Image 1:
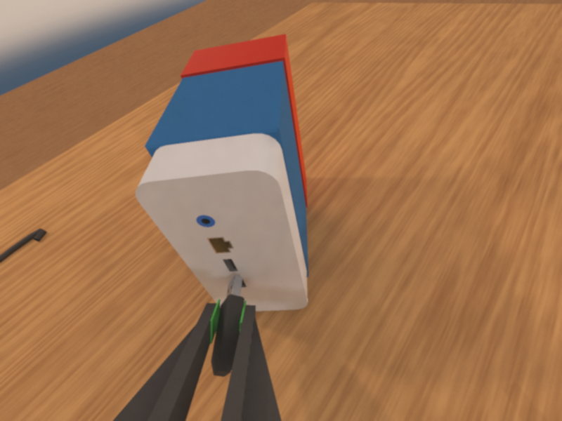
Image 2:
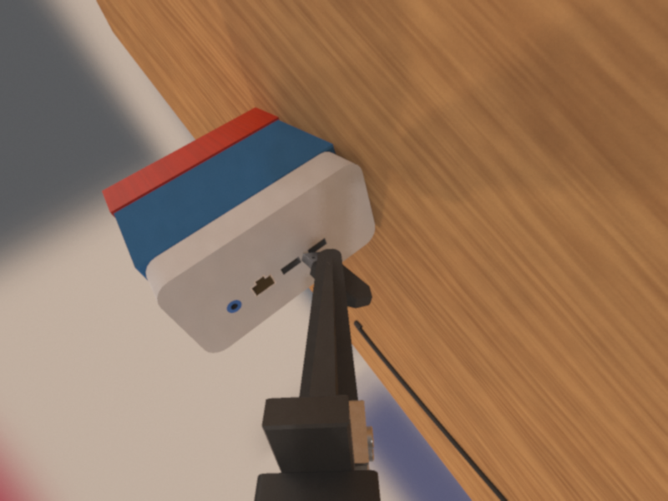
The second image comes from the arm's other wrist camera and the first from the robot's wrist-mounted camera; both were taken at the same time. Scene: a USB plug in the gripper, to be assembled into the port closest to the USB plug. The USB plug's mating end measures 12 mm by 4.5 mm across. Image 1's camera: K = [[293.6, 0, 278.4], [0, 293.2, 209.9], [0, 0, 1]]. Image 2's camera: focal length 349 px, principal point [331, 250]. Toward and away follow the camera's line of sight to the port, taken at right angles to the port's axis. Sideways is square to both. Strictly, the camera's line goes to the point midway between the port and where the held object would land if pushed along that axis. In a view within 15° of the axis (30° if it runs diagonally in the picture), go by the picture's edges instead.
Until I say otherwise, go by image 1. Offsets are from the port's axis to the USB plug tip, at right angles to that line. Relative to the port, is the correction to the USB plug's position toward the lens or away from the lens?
Away from the lens
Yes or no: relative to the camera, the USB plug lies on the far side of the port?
No
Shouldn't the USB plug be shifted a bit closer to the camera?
No
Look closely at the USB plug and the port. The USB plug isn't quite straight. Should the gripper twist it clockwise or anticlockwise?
anticlockwise
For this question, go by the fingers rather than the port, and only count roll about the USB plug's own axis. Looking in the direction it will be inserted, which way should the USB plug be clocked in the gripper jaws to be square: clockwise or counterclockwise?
Counterclockwise
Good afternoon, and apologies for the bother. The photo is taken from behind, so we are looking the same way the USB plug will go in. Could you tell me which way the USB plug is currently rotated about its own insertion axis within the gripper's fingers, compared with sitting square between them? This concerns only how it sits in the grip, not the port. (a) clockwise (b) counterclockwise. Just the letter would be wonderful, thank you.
a
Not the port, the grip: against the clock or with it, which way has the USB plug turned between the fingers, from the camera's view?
with
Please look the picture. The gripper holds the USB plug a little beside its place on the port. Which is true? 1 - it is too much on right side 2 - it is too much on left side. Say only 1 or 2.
2
